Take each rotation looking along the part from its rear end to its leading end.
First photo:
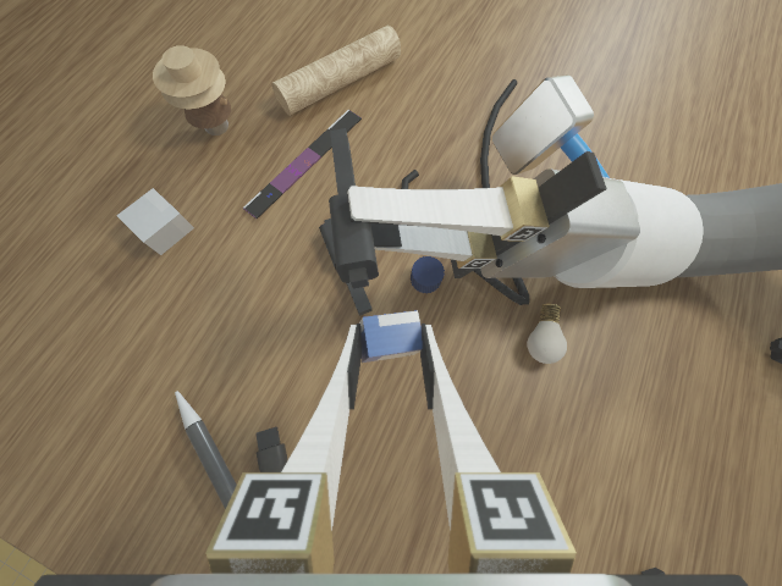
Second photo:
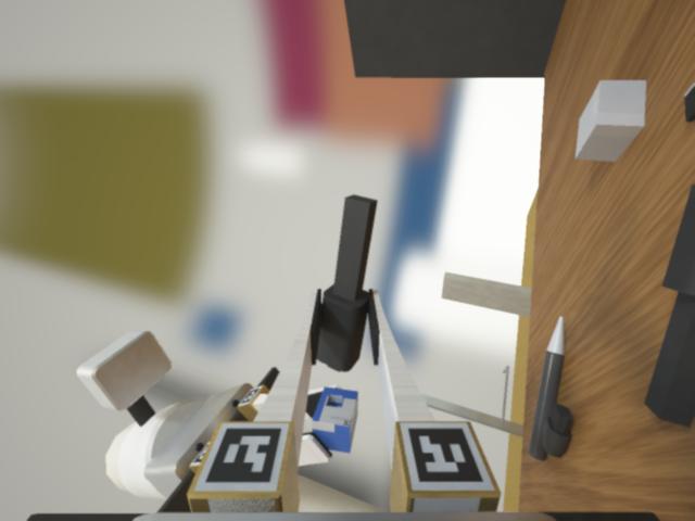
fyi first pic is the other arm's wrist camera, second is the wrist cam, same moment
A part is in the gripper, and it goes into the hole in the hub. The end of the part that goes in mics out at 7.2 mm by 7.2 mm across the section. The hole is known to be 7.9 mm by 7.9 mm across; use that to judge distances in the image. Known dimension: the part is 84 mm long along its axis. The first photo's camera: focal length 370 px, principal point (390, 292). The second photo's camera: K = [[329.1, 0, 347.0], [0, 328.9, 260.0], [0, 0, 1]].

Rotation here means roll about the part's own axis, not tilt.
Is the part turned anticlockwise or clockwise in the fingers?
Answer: Clockwise
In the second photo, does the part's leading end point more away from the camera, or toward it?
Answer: Away
